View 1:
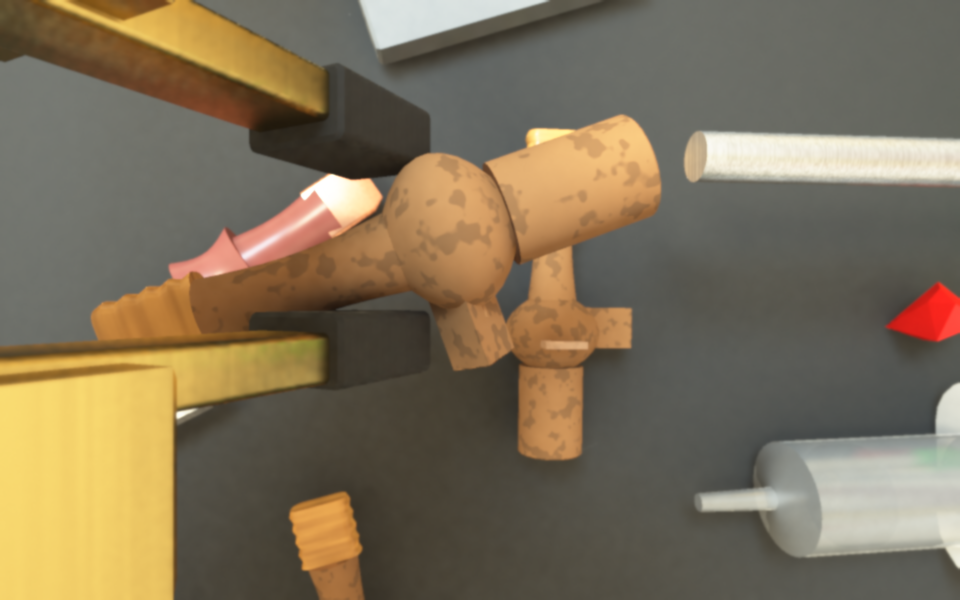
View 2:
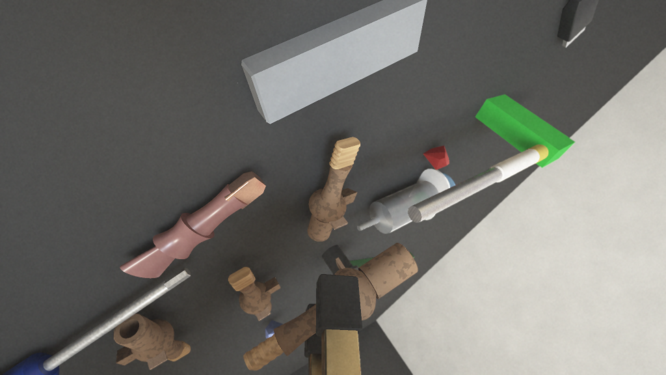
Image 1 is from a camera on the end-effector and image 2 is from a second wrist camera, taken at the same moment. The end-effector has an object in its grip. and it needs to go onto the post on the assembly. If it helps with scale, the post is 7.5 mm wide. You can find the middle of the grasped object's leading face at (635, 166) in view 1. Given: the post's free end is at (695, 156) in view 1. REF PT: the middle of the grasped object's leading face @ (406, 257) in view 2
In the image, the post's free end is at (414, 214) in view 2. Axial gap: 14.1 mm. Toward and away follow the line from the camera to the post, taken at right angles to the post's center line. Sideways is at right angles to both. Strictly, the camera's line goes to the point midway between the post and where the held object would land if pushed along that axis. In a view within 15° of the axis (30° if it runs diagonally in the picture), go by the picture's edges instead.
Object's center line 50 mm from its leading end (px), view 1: (259, 301)
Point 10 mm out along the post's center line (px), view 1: (631, 155)
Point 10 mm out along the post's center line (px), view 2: (397, 222)
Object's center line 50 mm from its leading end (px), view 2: (295, 332)
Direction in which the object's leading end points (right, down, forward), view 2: [0.85, -0.49, 0.21]
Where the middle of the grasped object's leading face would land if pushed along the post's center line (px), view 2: (430, 243)
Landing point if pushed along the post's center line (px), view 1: (740, 168)

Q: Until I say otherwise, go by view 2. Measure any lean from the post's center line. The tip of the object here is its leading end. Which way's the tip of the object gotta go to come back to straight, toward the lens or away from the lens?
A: Away

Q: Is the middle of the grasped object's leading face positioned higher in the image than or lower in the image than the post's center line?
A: Lower

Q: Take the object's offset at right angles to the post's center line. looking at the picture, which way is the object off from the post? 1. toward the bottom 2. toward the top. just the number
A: 1
